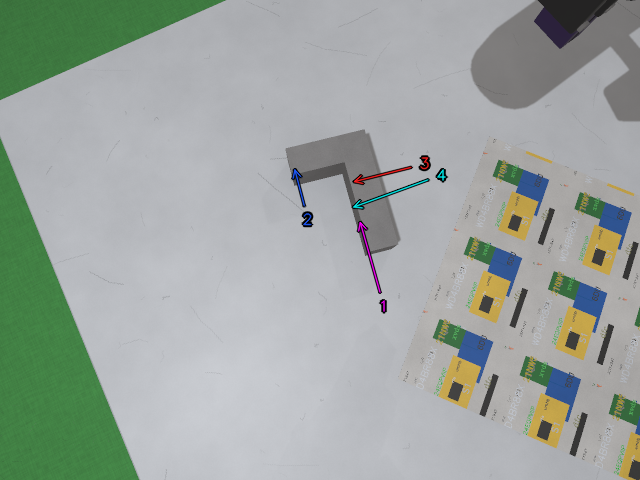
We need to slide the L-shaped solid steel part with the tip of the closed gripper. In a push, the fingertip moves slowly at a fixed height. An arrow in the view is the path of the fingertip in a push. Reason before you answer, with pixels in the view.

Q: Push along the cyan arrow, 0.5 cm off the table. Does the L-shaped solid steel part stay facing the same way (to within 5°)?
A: Center of mass: (349, 183)
Path: (427, 179) to (353, 206)
Looking along the push, its line passes 1.7 cm left of the center of mass.
Pushing on the left turns it clockwise.
Answer: No.
